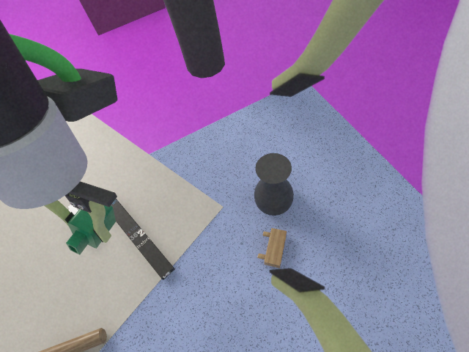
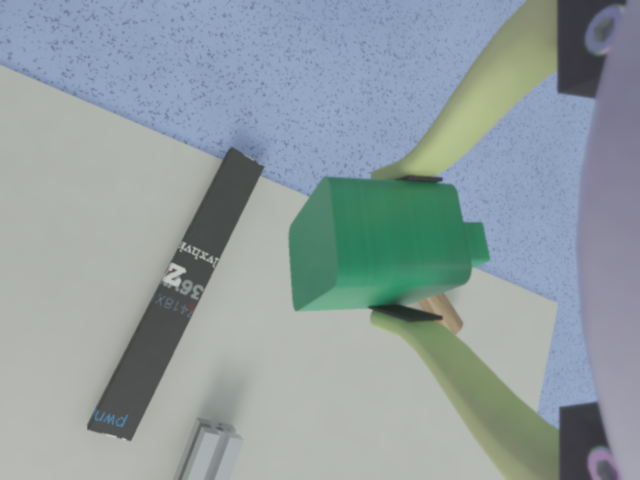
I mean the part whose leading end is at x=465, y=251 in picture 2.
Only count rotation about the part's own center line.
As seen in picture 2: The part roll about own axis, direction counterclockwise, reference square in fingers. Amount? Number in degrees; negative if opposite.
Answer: 17
